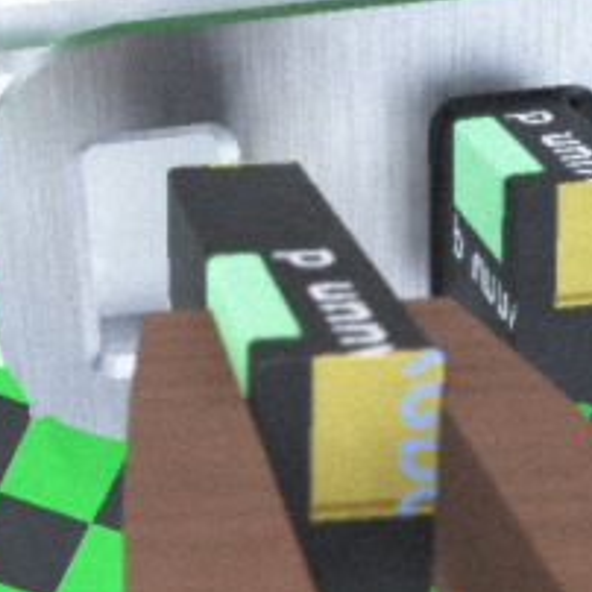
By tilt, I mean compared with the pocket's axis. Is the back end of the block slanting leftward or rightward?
It slants rightward.
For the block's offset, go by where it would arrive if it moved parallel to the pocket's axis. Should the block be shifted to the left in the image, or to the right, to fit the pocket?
It should be shifted to the left.
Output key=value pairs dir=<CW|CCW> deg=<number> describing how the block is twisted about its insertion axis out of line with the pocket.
dir=CW deg=3.5
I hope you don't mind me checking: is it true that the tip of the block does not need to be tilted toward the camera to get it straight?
No
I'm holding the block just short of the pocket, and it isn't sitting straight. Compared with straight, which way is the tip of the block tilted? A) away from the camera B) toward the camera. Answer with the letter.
A
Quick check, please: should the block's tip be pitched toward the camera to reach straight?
Yes
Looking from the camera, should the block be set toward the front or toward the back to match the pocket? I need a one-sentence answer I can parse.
It should be set toward the back.
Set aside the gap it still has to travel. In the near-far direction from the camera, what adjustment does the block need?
Move it farther from the camera.
